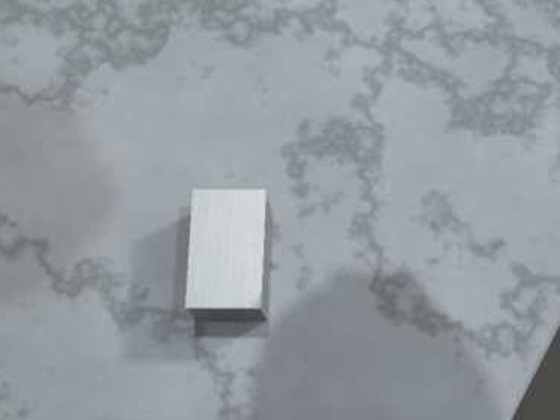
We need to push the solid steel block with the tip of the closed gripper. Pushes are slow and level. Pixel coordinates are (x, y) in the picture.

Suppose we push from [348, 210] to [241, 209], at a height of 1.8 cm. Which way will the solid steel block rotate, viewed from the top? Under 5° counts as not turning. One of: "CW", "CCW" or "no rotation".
CCW
